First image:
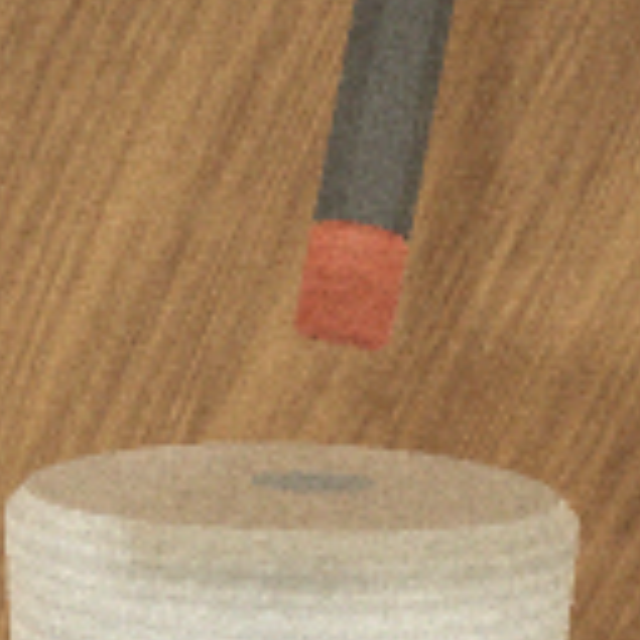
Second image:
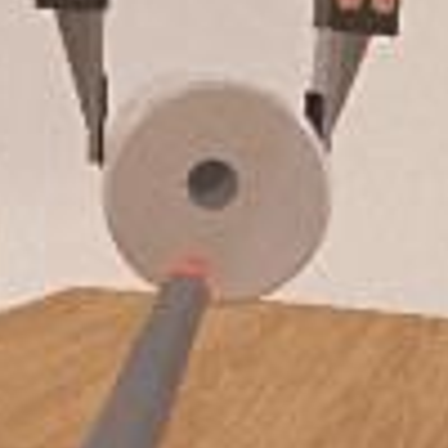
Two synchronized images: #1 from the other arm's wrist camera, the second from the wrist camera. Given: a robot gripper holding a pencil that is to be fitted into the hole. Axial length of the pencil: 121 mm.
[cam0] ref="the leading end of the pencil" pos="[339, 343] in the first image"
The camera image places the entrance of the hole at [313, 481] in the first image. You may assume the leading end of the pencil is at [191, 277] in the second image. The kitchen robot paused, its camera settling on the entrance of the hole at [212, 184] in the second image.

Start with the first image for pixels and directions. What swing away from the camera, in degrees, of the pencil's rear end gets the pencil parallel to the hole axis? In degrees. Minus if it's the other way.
-4

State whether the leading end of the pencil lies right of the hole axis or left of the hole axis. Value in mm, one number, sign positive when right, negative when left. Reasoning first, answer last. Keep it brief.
Leading end at [339, 343], hole at [313, 481]
Gap along the axis ≈ 11.3 mm
Pushed straight in, it lands at [336, 453]
Its miss has a component of 22.6 px right
Scale that way ≈ 10.71 px/mm
Offset = 22.6 / 10.71 = 2.1 mm
Answer: +2.1

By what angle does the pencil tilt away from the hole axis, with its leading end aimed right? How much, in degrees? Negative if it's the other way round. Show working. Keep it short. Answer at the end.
Leading end at [339, 343]
30 mm back along its center line: [393, 64]
If it were straight, that would be at [343, 54]
The difference has a component of 50.6 px right
At about 10.28 px/mm, that's 50.6 / 10.28 = 4.9 mm
Its rear end leans asin(4.9 / 30) = 9° that way, so its leading end points left
Answer: -9

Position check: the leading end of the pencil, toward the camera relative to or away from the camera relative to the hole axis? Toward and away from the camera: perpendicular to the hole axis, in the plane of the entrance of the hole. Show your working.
Leading end at [339, 343], hole at [313, 481]
Gap along the axis ≈ 11.3 mm
Pushed straight in, it lands at [336, 453]
Its miss has a component of 29.0 px away from the camera
Scale that way ≈ 1.58 px/mm
Offset = 29.0 / 1.58 = 18.4 mm
Answer: away

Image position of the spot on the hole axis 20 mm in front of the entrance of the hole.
[317, 251]

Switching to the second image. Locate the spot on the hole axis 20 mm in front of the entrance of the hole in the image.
[222, 198]

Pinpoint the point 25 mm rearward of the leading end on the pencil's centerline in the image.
[177, 312]

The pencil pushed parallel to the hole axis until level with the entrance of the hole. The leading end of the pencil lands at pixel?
[187, 266]

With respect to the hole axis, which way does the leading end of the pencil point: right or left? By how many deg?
10 deg right

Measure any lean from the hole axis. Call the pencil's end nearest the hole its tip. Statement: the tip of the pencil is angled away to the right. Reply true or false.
true
